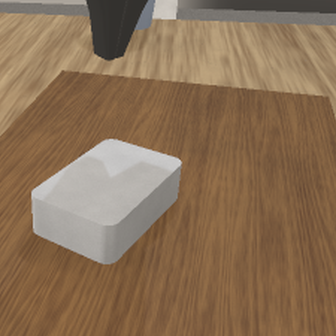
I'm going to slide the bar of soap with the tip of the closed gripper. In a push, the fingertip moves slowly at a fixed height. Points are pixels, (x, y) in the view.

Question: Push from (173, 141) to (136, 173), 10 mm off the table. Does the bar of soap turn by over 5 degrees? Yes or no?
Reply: No
